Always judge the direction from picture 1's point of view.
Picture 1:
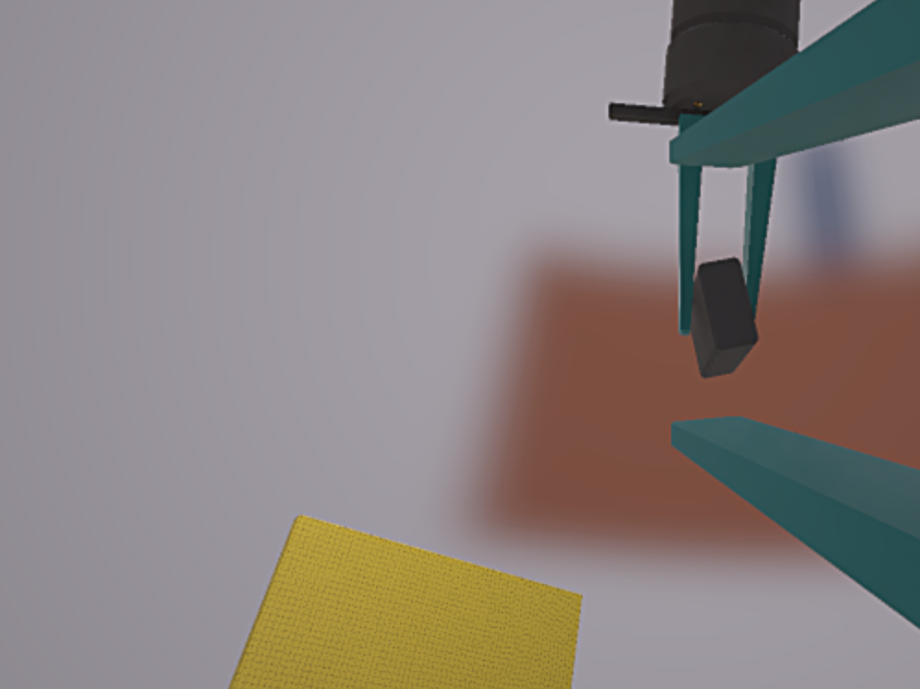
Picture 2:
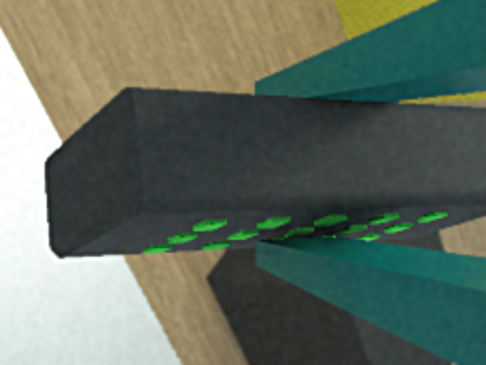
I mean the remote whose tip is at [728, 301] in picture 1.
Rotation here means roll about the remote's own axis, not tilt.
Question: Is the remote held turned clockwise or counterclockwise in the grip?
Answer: Counterclockwise

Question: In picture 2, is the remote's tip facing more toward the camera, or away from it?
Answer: Toward

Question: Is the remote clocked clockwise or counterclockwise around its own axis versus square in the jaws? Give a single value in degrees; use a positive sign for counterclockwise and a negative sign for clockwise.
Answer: 16

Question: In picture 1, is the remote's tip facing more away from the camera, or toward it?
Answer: Toward
